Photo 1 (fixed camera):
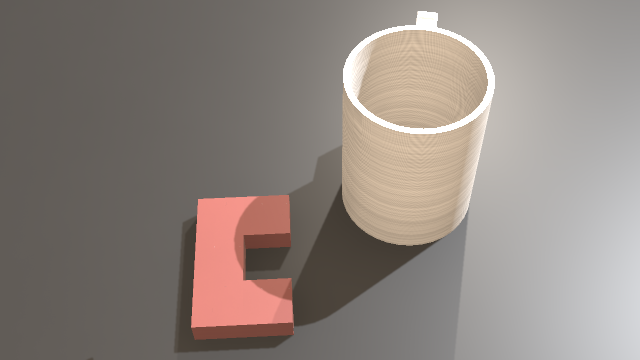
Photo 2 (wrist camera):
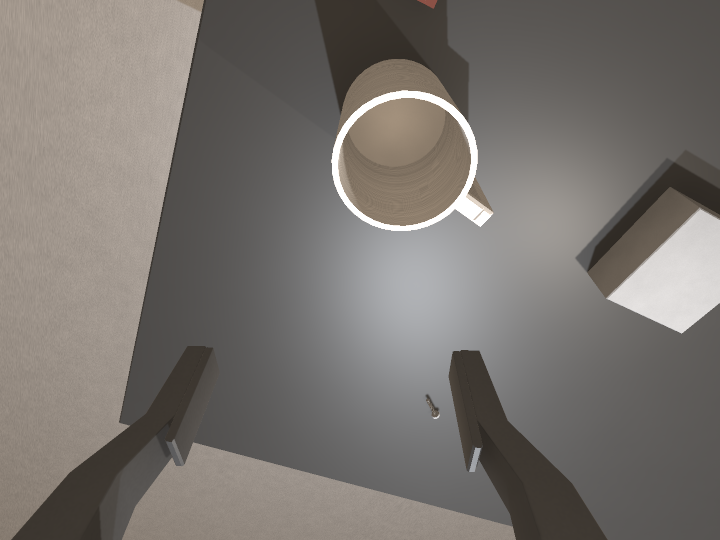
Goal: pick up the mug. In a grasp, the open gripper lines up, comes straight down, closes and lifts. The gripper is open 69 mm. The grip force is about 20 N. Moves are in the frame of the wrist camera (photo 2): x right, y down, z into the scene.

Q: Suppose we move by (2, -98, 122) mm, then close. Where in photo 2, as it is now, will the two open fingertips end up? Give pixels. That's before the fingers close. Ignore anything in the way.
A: (289, 147) and (408, 147)

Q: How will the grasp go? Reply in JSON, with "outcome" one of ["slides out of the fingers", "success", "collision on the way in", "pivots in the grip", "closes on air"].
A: {"outcome": "success"}
